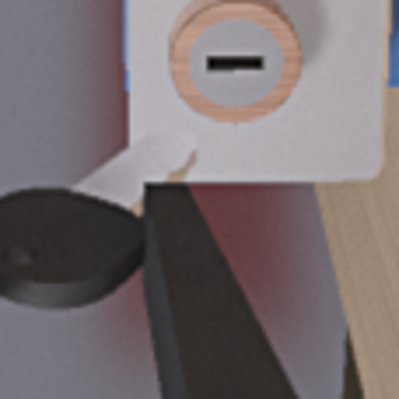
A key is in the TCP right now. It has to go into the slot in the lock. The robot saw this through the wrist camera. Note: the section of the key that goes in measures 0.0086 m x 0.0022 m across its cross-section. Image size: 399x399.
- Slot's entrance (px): x=235, y=63
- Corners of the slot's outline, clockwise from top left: x=206, y=56, x=264, y=55, x=264, y=70, x=207, y=71
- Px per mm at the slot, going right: 6.5
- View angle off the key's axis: 38 degrees
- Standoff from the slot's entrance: 31 mm
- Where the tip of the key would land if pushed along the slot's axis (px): x=178, y=64
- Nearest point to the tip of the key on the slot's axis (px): x=254, y=140

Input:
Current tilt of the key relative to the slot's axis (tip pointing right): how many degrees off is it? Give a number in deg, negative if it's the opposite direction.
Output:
+31

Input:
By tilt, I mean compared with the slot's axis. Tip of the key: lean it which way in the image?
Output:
Left

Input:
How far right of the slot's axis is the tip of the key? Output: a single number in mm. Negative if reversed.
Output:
-9
